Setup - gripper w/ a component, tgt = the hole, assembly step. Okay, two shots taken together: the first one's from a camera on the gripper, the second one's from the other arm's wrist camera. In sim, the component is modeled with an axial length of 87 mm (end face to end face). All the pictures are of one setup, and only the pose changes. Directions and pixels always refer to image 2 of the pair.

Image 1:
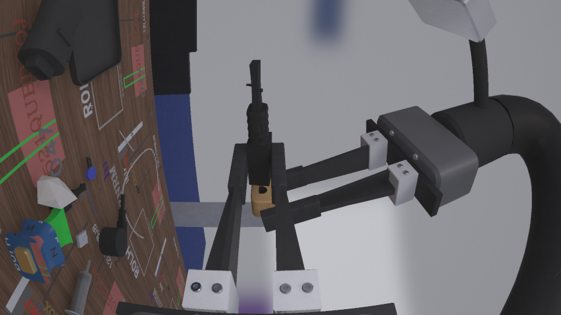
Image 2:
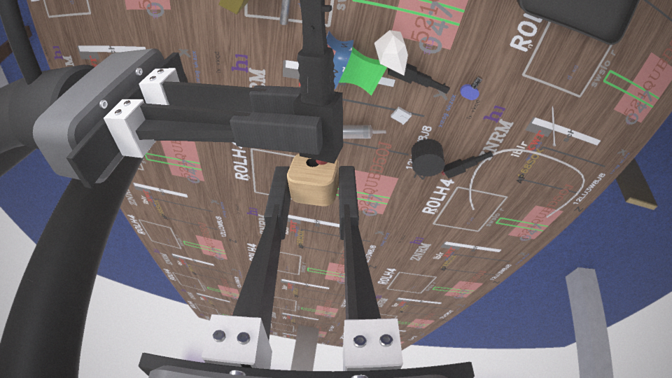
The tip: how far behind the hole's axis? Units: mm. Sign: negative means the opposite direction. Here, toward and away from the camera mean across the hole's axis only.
-1.2
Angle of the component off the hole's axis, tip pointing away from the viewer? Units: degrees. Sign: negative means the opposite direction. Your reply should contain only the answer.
-0.3
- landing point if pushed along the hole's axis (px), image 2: [322, 162]
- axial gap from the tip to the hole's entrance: 1.5 mm

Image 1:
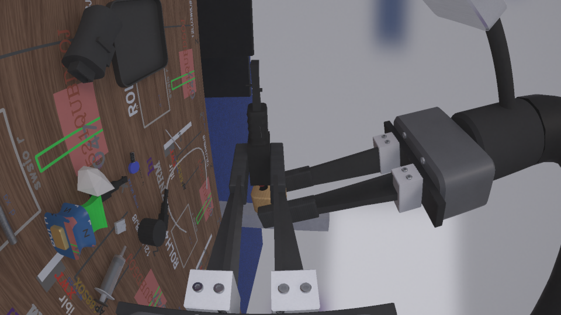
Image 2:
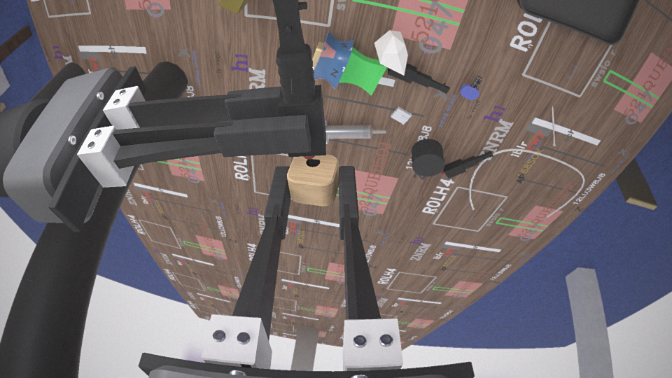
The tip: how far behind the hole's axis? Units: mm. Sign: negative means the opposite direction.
0.5
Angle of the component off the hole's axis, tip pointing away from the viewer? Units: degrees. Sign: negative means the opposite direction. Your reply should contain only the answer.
5.4
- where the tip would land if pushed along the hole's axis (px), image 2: [310, 161]
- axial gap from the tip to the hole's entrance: 4.8 mm

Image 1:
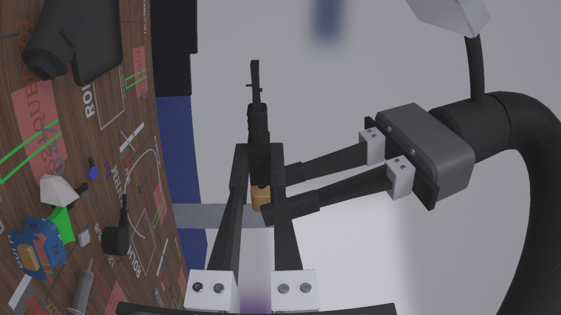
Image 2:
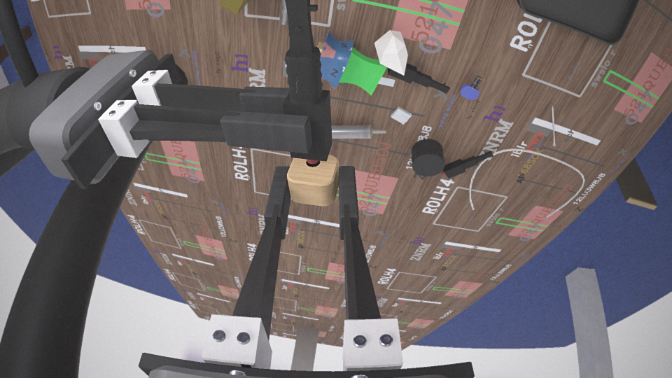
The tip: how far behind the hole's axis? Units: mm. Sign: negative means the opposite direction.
0.0
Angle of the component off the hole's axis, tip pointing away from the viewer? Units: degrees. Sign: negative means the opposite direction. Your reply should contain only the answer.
0.0
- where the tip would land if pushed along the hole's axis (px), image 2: [313, 162]
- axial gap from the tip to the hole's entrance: 1.6 mm
